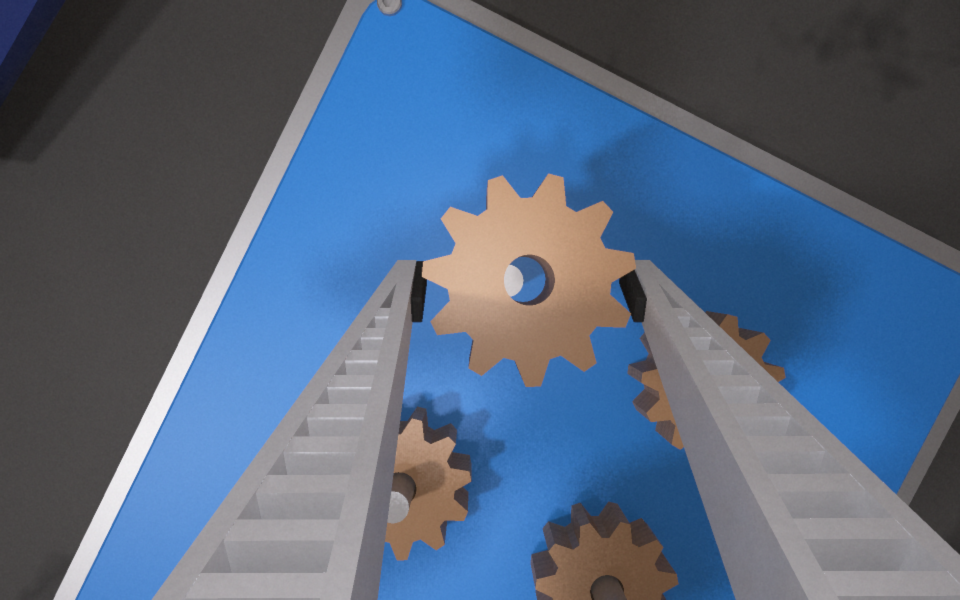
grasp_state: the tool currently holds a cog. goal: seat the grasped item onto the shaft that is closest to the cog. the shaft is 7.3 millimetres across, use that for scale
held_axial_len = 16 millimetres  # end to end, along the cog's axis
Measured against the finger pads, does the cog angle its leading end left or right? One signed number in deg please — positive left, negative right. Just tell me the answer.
0

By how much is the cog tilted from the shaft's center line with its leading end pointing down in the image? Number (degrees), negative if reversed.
0

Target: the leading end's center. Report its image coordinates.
(522, 279)

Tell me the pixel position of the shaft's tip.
(507, 280)

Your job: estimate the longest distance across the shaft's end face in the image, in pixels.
32 px

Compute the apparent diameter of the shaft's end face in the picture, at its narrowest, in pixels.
32 px

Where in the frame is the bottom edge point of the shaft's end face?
(507, 297)

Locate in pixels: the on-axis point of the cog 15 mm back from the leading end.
(529, 280)

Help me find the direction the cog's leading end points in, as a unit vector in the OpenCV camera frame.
[-0.01, -0.04, 1.00]

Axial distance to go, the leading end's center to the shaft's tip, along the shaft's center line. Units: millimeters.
Hard to tell from nearly end-on: about 24 to 40 mm. A look from the side would help.

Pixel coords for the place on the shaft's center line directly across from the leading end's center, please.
(513, 282)

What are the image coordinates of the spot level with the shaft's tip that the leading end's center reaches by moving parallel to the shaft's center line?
(515, 278)

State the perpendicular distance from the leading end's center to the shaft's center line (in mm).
1.9 mm
